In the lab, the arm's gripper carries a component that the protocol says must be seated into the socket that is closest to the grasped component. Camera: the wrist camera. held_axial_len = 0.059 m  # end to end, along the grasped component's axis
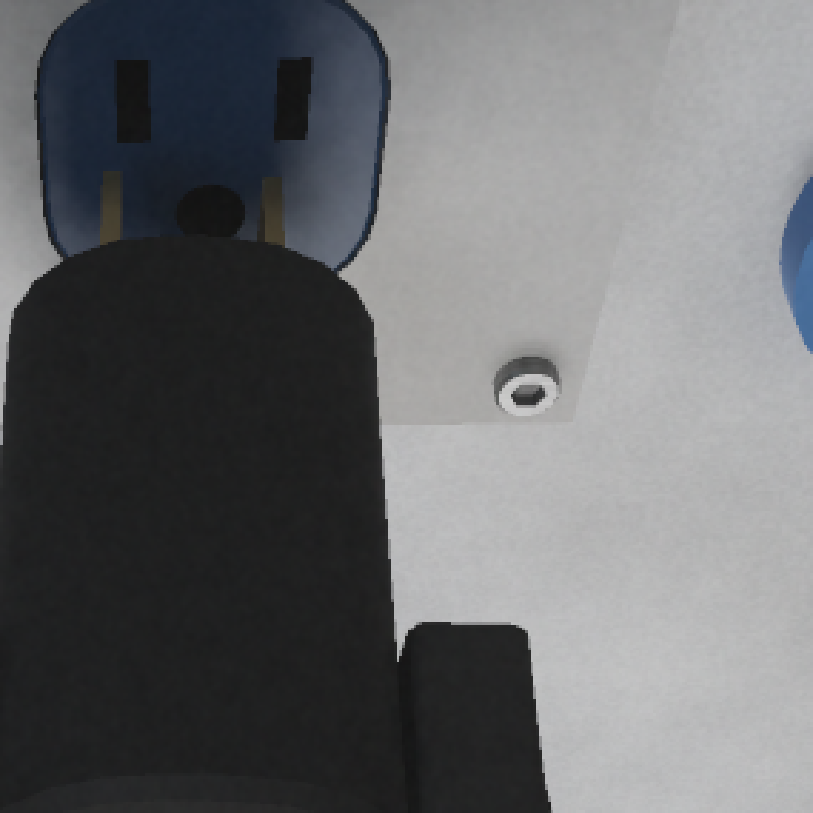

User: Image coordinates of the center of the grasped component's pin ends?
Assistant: (188, 245)

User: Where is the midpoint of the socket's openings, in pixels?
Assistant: (211, 155)

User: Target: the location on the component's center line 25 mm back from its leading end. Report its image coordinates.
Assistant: (188, 490)

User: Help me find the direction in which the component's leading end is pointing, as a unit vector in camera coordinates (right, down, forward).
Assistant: [0.00, -0.87, 0.50]

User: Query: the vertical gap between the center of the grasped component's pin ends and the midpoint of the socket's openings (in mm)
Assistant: 4.2 mm

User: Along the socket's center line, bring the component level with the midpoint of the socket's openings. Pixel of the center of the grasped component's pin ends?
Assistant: (186, 213)

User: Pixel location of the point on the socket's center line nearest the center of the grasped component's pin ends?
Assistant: (213, 187)

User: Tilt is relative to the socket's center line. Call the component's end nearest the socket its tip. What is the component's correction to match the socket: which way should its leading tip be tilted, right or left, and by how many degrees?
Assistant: Left, 2.0 degrees

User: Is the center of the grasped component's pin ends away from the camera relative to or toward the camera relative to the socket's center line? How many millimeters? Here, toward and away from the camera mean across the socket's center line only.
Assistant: away, 5.6 mm

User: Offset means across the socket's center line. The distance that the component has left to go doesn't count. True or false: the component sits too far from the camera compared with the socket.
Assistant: True

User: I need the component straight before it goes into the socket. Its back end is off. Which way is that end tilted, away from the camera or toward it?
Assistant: Away from the camera.
